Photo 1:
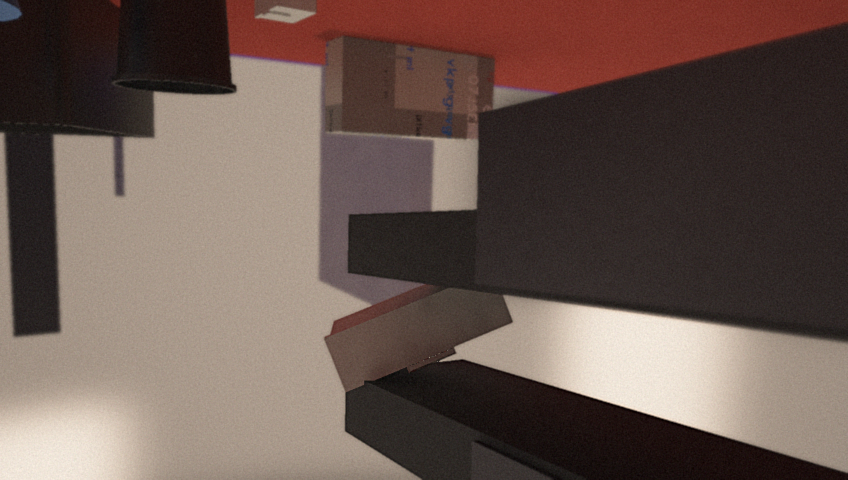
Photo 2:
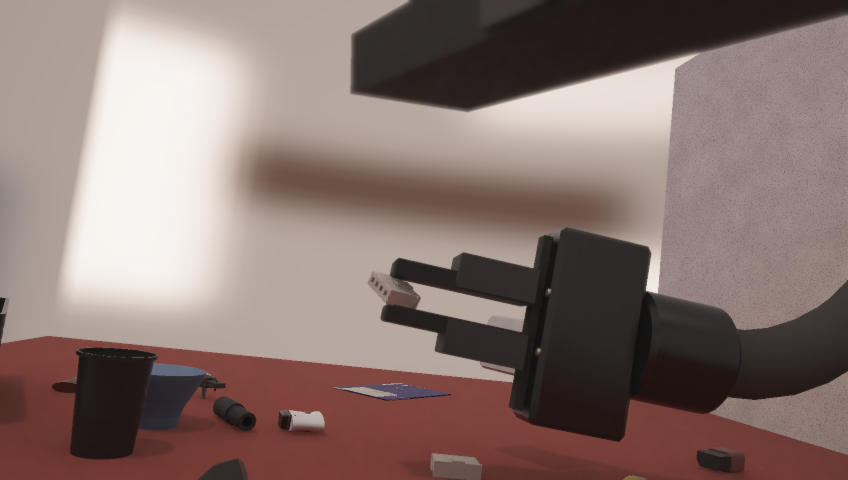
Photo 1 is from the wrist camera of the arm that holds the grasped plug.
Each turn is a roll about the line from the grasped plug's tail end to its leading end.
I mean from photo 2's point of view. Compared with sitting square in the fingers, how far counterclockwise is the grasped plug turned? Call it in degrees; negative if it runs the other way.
-23
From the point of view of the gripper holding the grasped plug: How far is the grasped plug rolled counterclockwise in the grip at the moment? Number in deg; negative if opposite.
23
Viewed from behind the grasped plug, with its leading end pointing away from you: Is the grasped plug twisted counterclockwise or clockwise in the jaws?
counterclockwise
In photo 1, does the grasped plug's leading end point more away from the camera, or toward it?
away
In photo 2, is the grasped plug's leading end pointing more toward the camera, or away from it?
toward
